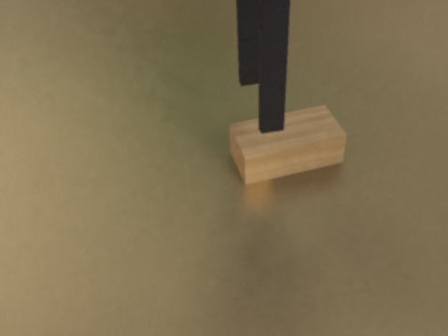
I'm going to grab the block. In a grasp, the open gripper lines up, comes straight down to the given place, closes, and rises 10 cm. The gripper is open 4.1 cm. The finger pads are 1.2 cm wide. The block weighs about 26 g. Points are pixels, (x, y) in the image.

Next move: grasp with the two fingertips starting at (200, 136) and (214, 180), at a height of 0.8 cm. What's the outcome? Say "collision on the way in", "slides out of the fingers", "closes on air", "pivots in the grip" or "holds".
closes on air
